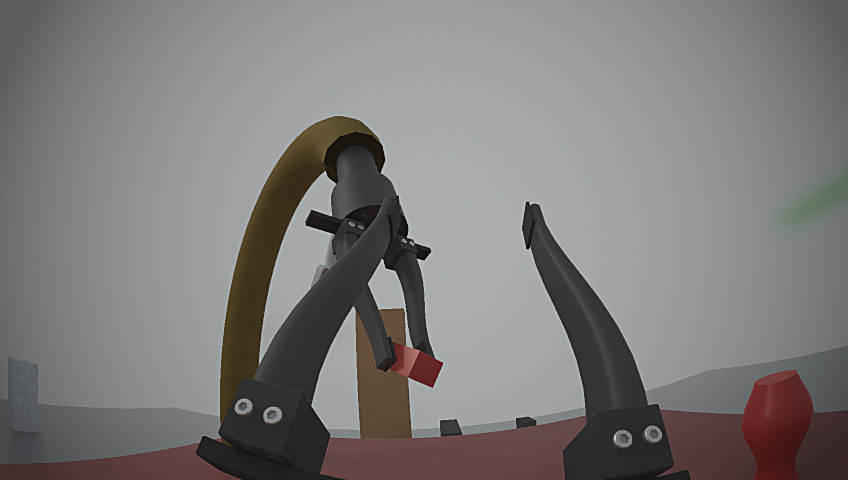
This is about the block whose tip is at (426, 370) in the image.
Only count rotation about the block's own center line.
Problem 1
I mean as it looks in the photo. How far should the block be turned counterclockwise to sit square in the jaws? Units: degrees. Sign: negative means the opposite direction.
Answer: 18
